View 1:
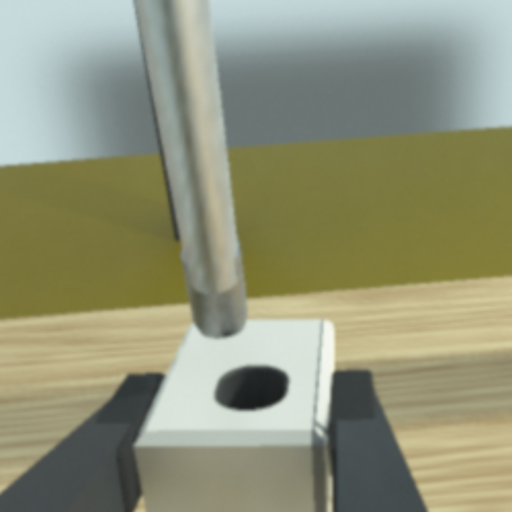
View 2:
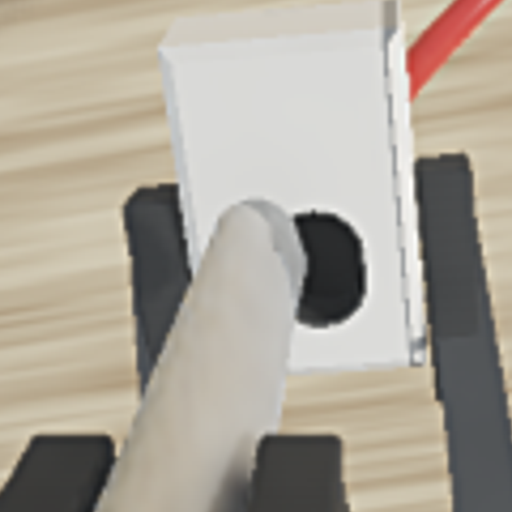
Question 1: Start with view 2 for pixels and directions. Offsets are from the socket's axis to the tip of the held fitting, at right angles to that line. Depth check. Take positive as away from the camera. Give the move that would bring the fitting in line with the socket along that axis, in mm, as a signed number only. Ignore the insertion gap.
+4.2
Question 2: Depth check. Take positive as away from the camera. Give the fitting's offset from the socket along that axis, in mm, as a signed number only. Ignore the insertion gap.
-4.2
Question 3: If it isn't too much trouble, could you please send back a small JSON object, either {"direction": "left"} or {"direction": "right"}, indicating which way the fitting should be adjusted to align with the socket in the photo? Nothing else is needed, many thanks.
{"direction": "right"}
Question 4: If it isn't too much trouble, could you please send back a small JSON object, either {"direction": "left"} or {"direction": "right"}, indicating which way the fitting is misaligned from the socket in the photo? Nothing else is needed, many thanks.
{"direction": "left"}
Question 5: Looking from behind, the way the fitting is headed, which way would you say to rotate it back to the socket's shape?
Clockwise.
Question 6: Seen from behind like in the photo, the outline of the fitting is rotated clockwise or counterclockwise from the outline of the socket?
counterclockwise
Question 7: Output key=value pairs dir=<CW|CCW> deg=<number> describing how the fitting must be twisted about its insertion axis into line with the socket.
dir=CW deg=9.9
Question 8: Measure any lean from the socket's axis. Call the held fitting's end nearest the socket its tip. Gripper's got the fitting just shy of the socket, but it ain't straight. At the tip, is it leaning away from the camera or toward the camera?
Toward
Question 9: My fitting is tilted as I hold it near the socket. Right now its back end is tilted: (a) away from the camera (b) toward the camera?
a
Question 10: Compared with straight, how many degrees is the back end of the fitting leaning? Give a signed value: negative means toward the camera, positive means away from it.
+3.5°
